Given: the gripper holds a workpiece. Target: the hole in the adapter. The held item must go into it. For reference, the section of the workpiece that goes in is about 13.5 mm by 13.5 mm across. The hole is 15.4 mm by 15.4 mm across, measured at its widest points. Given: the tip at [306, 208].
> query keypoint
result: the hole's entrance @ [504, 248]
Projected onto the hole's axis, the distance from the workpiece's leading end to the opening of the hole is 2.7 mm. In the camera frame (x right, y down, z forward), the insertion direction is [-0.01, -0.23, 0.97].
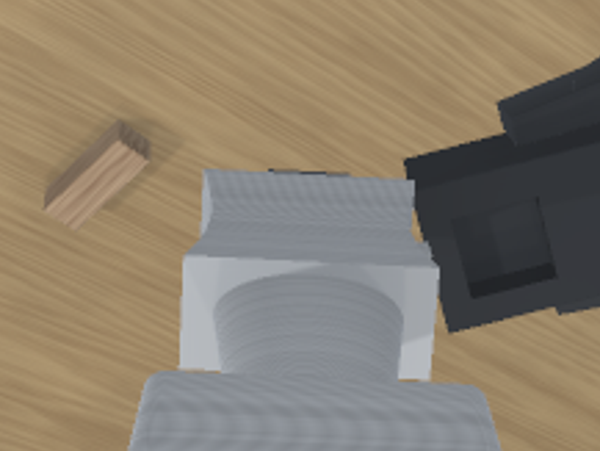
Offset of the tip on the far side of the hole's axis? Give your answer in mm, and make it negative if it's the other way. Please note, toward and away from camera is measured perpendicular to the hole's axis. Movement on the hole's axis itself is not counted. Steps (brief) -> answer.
Tip at [306, 208], hole at [504, 248]
Gap along the axis ≈ 2.7 mm
Pushed straight in, it lands at [306, 202]
Its miss has a component of 81.9 px toward the camera
Scale that way ≈ 5.47 px/mm
Offset = 81.9 / 5.47 = 15.0 mm
Answer: -15.0
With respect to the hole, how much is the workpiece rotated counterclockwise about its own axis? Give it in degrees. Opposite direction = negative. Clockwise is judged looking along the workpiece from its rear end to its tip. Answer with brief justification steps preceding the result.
Across its tip, its midline runs from [268, 206] to [344, 210]
Matched to the hole, that would run from [269, 217] to [343, 198]
So it's rolled about 19° clockwise
Answer: -19
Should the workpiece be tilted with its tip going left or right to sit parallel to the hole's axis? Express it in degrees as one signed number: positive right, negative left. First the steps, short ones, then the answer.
Tip at [306, 208]
50 mm back along its center line: [309, 358]
If it were straight, that would be at [303, 359]
The difference has a component of 6.1 px right
At about 7.93 px/mm, that's 6.1 / 7.93 = 0.8 mm
Its rear end leans asin(0.8 / 50) = 1° that way, so its tip points left
Answer: +1
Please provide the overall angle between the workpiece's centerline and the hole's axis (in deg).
1 degree
